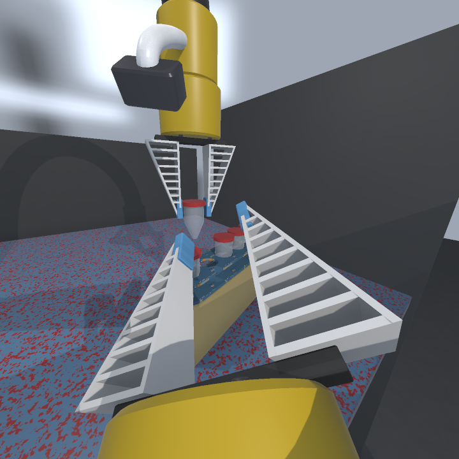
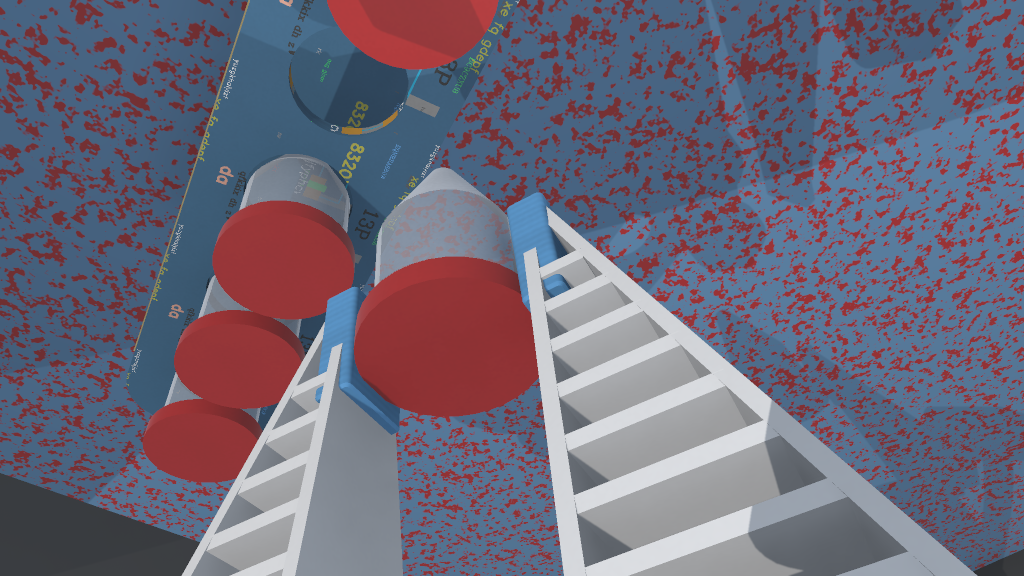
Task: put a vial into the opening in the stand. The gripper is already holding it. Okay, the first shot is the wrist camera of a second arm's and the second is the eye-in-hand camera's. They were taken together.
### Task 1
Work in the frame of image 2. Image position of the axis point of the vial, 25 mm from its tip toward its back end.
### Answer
[447, 248]
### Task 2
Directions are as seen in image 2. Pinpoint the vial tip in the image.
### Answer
[443, 180]
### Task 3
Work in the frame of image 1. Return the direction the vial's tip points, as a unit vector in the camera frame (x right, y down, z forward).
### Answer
[-0.02, 0.95, 0.30]
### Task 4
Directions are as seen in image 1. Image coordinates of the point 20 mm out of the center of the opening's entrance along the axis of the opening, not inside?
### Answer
[208, 249]
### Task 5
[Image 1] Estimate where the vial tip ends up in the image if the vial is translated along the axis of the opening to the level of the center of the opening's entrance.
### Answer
[195, 258]
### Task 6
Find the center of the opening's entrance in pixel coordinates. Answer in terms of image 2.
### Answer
[349, 84]
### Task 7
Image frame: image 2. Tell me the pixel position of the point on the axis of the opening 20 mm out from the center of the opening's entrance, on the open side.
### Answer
[343, 122]
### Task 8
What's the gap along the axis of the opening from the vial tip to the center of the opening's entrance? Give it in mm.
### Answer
32.4 mm
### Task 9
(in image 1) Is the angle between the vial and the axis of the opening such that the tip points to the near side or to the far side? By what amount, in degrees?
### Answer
0°
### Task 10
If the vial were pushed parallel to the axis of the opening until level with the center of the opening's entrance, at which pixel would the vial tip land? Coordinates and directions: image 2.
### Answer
[438, 113]
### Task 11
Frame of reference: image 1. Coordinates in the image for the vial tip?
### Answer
[194, 238]
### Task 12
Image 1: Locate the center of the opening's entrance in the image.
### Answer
[208, 262]
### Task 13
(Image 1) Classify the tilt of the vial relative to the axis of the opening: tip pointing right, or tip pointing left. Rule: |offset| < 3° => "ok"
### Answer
ok
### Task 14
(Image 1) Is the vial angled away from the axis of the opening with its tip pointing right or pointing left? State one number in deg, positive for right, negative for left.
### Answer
0
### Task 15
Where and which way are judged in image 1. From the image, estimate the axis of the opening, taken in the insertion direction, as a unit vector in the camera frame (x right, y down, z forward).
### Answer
[-0.02, 0.95, 0.30]
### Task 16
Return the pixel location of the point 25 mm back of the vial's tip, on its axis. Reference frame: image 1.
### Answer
[194, 221]
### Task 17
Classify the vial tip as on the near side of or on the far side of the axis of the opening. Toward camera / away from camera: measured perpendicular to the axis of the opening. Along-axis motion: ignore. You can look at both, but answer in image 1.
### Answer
Far side
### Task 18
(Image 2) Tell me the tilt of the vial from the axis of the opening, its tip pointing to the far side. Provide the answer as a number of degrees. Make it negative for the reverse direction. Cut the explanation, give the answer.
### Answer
0
